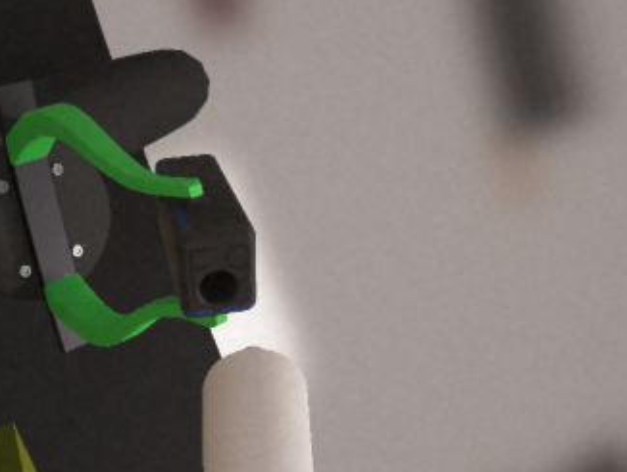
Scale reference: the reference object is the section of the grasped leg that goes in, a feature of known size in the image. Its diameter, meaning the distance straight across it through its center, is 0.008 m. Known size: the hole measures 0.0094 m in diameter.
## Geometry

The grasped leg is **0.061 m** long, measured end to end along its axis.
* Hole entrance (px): [218, 288]
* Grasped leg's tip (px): [253, 360]
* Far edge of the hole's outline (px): [224, 303]
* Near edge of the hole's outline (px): [212, 273]
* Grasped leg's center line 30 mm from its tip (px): [256, 440]
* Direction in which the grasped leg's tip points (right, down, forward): [-0.05, -0.35, 0.93]
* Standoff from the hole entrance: 22.0 mm
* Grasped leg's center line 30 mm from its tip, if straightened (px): [291, 454]
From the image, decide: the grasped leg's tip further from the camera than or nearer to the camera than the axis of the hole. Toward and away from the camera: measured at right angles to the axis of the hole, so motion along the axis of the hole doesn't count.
Further
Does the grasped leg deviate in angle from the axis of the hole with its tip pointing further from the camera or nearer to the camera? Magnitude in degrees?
Further, 11.5 degrees
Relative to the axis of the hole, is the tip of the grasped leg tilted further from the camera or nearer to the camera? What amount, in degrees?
Further, 11.5 degrees
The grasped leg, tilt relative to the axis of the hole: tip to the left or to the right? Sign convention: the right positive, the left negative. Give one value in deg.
9.5
